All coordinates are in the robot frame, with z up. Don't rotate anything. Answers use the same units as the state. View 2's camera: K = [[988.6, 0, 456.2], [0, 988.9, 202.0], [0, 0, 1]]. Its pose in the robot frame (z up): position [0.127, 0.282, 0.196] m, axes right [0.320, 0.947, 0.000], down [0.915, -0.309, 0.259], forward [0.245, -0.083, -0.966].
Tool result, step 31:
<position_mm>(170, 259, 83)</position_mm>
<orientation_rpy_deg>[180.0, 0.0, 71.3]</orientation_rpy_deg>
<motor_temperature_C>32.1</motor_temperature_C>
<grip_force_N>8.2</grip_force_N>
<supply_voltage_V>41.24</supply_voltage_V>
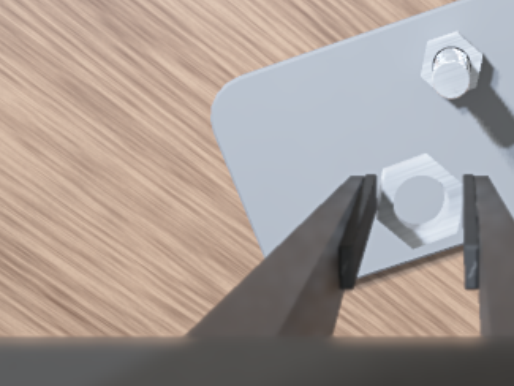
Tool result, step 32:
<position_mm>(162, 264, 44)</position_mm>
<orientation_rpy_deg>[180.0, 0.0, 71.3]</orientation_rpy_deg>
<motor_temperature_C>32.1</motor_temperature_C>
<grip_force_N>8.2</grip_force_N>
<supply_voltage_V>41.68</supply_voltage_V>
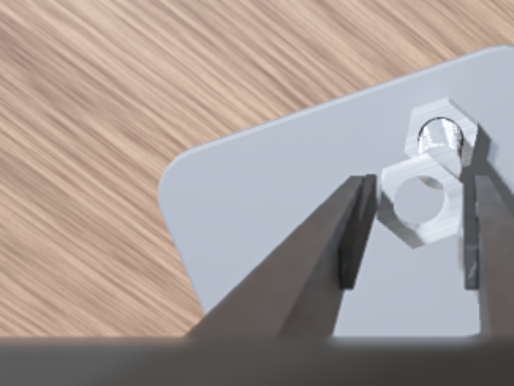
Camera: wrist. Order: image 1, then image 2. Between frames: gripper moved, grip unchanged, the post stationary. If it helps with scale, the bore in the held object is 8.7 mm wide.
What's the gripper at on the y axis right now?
264 mm

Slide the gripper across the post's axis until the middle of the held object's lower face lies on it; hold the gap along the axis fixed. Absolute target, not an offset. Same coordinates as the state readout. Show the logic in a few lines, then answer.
Now at (162, 264, 44)
Move by (-2, 4, 0)
x: 162 - 2 = 160
y: 264 + 4 = 268
z: 44 + 0 = 44
=> (160, 268, 44)

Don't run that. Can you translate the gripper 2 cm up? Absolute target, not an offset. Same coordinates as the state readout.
(162, 264, 64)

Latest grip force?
8.2 N
